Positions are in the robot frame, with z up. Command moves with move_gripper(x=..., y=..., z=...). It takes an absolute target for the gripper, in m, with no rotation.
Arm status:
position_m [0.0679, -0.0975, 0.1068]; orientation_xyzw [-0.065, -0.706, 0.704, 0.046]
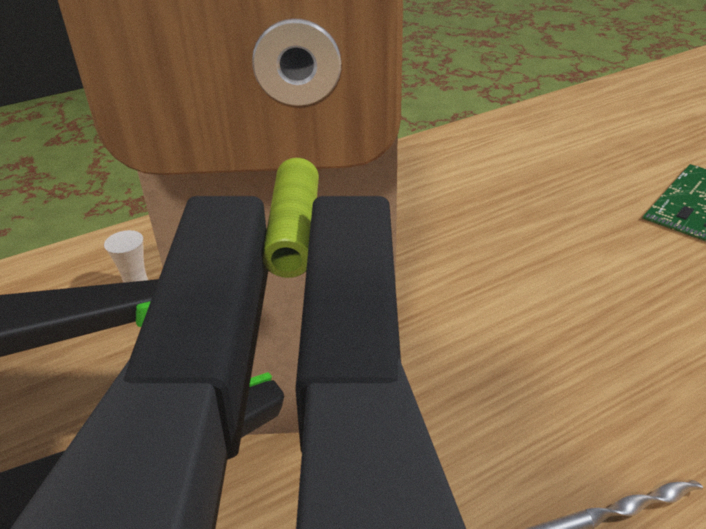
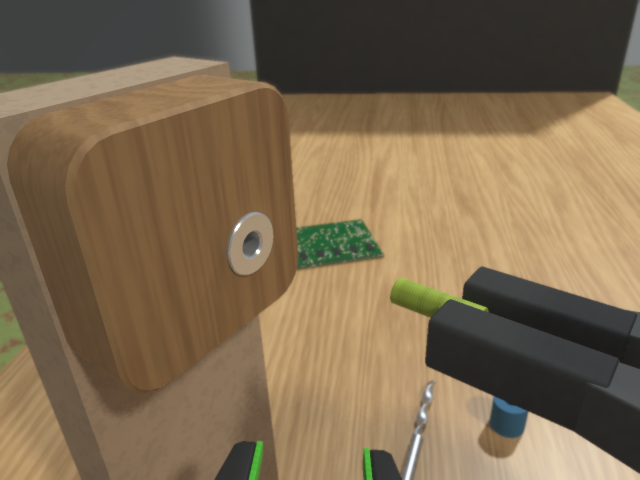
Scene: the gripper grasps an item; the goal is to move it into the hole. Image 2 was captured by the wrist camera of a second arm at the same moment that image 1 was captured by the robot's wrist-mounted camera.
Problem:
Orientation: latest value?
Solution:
[-0.065, -0.706, 0.704, 0.046]
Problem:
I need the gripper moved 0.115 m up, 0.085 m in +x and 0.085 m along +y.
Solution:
move_gripper(x=0.1529, y=-0.0125, z=0.2218)
